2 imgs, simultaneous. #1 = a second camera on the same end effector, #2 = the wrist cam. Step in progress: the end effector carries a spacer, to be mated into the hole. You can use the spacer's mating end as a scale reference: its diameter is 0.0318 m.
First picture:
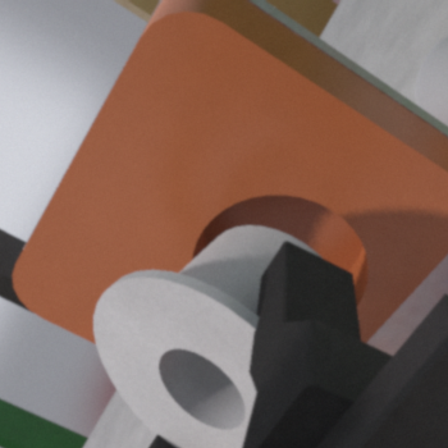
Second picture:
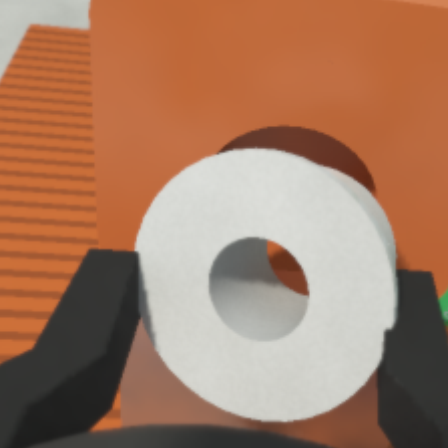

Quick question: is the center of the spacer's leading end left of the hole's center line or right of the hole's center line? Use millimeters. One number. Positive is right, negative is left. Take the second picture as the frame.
4.9
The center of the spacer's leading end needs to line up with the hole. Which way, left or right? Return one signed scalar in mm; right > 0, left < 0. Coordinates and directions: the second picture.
-4.9
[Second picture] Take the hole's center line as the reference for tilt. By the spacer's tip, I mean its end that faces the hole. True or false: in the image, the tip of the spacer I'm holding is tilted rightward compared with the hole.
True
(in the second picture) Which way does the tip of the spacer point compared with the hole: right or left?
Right
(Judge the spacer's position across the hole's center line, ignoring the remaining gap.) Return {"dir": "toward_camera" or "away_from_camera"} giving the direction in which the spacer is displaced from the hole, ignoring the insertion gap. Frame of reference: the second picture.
{"dir": "toward_camera"}
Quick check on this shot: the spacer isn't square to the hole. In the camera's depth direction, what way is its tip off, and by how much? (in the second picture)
Away from the camera, 22°
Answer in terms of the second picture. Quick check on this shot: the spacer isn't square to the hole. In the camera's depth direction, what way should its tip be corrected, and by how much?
Toward the camera, 22°
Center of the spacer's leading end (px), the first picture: (280,302)
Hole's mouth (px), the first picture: (280,272)
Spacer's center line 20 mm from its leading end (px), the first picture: (216,374)
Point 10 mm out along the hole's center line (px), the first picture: (277,302)
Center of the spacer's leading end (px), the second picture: (310,252)
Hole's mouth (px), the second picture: (288,202)
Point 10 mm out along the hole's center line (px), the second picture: (285,233)
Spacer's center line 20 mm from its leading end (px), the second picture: (267,282)
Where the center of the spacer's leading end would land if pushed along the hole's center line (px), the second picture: (314,197)
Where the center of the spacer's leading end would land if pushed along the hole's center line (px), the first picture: (285,251)
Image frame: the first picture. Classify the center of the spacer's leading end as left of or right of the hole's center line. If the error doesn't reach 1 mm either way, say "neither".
neither
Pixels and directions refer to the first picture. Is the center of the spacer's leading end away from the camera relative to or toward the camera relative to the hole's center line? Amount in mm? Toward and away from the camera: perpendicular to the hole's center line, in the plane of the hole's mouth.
Toward, 5.2 mm
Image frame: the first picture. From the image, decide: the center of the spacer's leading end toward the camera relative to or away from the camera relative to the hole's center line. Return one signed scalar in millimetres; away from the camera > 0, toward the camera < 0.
-5.2
